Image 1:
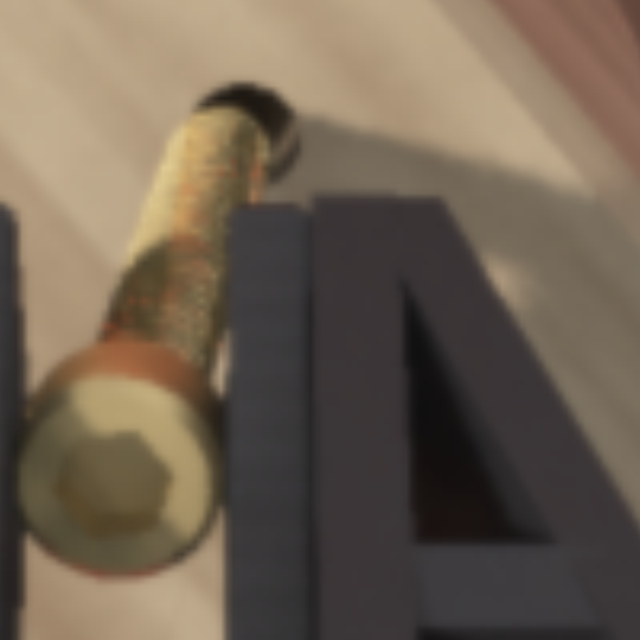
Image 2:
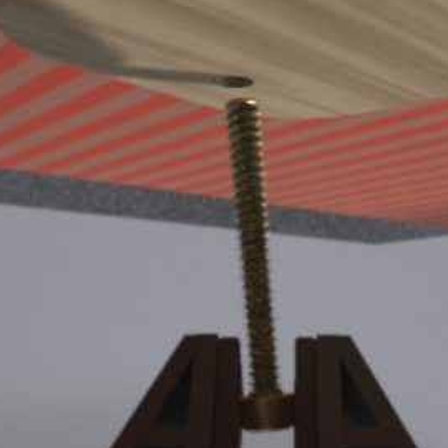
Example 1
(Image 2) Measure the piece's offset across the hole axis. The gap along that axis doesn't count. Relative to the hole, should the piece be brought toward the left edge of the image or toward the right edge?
It should be brought toward the left edge.
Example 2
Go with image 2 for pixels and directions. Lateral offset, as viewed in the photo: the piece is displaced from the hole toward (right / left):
Right
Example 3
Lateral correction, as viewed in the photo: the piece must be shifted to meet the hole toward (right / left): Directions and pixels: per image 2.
Left
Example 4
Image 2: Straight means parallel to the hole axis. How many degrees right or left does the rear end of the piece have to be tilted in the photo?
5.0° left.
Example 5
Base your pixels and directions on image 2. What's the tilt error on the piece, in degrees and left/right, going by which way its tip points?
5.0° left
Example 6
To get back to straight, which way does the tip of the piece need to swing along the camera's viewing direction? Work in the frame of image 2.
Away from the camera
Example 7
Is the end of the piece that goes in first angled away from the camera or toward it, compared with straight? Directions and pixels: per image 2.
toward
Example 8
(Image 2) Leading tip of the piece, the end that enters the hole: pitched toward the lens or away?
Toward the lens
